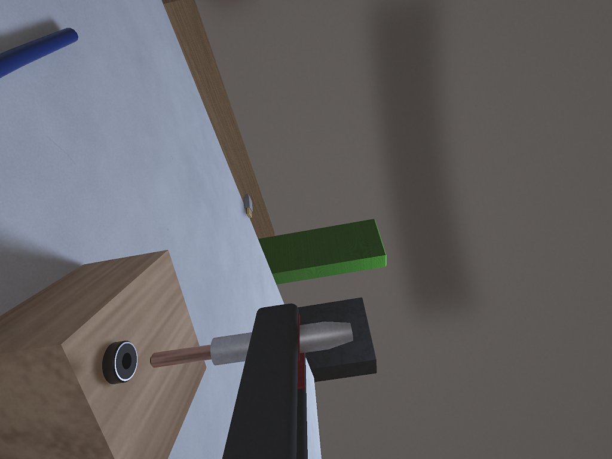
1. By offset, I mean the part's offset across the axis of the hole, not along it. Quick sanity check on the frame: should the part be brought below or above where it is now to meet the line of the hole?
Above
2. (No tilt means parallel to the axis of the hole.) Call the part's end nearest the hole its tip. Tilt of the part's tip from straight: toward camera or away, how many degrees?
Toward, 2°
